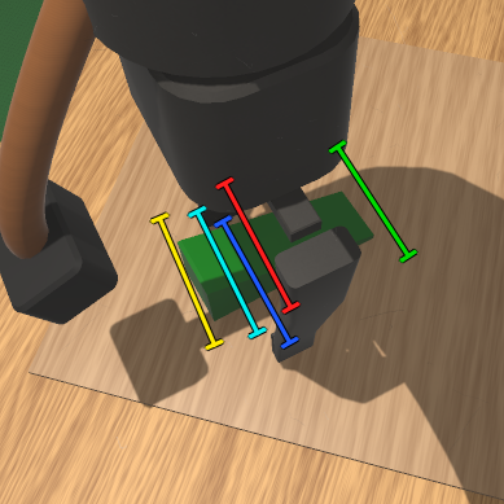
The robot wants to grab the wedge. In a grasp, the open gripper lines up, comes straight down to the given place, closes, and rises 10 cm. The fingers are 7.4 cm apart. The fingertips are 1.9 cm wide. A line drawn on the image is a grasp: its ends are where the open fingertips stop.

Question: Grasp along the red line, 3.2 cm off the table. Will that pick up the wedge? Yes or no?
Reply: No
